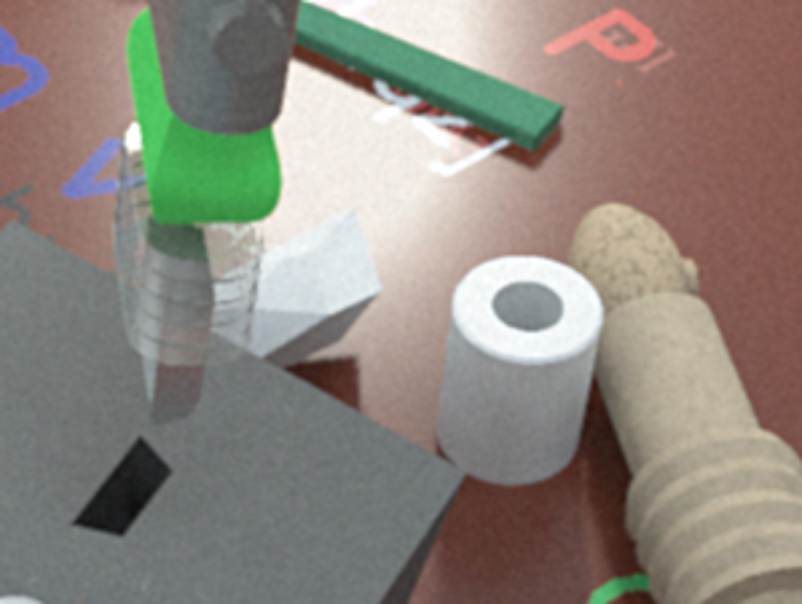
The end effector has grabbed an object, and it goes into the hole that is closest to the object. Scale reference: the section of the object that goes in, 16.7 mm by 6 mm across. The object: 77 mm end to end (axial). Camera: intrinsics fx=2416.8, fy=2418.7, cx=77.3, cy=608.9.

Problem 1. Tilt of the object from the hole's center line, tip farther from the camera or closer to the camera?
closer
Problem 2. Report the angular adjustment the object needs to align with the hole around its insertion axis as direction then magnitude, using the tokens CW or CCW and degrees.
CW 35
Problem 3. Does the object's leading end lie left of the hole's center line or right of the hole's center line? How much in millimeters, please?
right, 2 mm
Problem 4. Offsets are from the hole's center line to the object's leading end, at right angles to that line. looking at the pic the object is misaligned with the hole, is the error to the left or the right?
to the right
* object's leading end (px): (165, 392)
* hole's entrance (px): (127, 491)
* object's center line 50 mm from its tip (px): (213, 22)
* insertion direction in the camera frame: [-0.12, 0.53, 0.84]
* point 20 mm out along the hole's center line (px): (150, 394)
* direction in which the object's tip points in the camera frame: [-0.07, 0.69, 0.72]
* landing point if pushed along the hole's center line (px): (139, 498)
